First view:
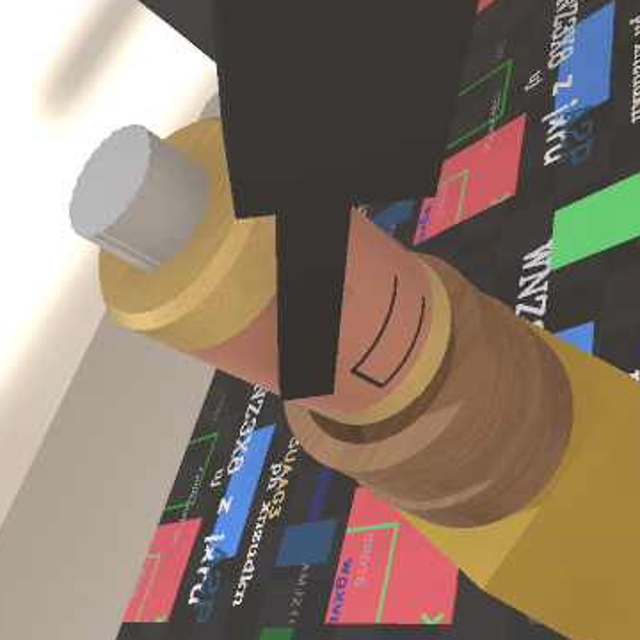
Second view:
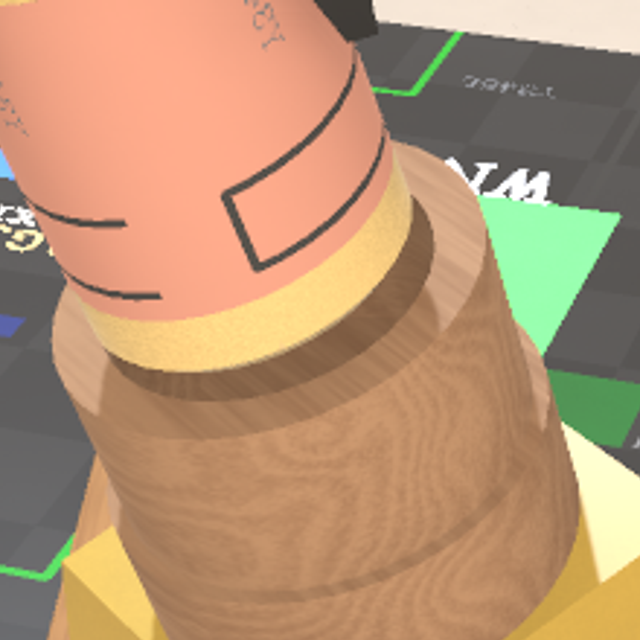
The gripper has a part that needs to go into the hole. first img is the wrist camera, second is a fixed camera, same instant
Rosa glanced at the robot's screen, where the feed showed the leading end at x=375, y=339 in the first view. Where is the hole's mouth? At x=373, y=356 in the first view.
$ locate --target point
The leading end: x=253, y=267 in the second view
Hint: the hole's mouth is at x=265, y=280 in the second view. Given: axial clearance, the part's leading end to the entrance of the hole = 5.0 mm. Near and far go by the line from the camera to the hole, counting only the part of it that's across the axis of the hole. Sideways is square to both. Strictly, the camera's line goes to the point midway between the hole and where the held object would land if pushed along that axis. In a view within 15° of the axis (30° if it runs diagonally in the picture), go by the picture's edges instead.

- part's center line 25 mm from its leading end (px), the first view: x=303, y=296
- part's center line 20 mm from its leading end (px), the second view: x=189, y=122
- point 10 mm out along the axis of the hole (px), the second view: x=239, y=211
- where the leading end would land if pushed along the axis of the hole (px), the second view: x=266, y=300
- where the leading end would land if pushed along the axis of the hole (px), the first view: x=387, y=348
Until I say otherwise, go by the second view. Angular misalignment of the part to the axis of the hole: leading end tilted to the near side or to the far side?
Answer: near side
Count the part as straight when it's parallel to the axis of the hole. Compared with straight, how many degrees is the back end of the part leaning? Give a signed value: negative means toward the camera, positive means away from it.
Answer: +2°
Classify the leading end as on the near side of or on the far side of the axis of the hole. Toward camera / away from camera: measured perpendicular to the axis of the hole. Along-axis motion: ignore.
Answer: near side
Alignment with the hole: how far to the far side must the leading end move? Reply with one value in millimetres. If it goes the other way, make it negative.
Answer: 3.7
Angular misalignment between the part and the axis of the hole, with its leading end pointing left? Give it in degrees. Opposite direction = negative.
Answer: -2
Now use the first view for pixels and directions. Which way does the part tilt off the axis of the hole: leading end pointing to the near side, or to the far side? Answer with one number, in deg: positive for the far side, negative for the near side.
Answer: 1
